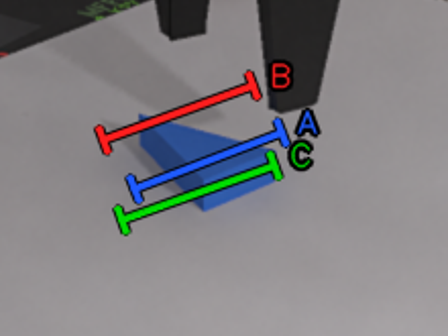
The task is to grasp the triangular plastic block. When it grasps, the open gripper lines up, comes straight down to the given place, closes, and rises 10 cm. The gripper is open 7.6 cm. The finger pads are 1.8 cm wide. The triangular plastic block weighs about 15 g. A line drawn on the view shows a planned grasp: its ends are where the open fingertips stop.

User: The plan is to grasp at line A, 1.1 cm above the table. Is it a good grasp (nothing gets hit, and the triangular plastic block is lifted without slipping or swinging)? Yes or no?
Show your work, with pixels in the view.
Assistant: Open fingertips: (134, 189) and (281, 132)
Way in: clear.
The fingers overlap it by 0.3 cm from their tips.
Width at the pads: 3.3 cm
Once gripped, the pads press on it about 15° from head-on.
Weight: about 15 g
Center of mass: (205, 162), 0.5 cm horizontally from the middle of where it's gripped
The pads can hold that.
Answer: Yes
